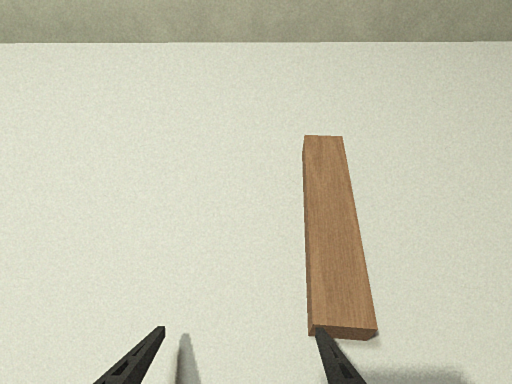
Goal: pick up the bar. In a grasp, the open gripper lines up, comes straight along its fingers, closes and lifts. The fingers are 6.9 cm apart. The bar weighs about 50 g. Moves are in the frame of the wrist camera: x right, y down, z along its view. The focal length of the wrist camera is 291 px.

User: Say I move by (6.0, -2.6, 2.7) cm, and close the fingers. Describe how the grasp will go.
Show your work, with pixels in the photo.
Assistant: Open fingertips: (288, 261) and (414, 262)
Their height above the table: 1.6 cm
Way in: clear.
The fingers overlap it by 0.7 cm from their tips.
Width at the pads: 2.9 cm
Once gripped, the pads press on it head-on.
Weight: about 50 g
Center of mass: (328, 215)
The pads can hold that.
Answer: It's held firmly, and lifts cleanly.
